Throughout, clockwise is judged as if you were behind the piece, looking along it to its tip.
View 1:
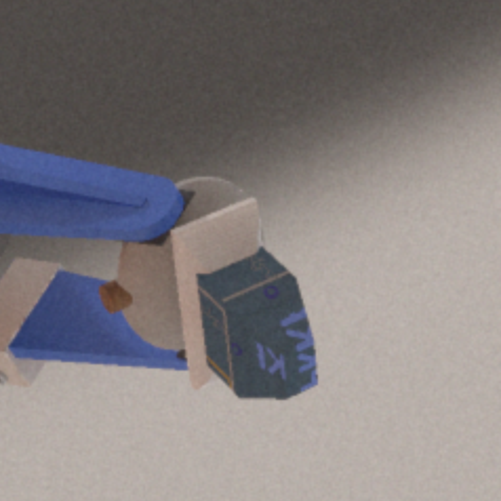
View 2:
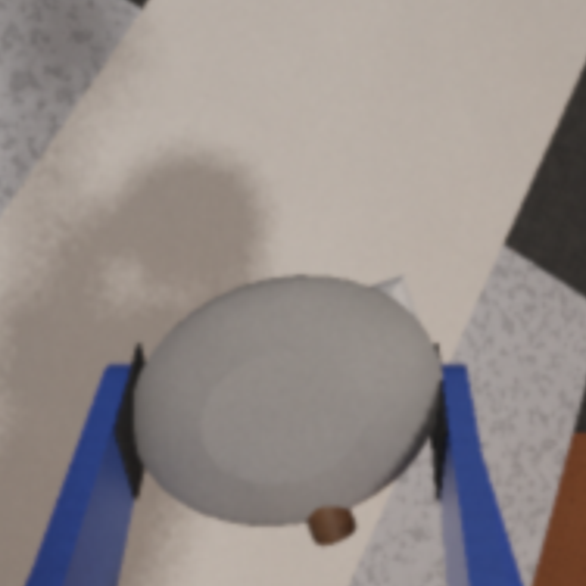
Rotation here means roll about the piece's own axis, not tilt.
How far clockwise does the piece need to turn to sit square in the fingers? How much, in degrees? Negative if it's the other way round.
19.2
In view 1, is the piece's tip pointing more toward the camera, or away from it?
toward
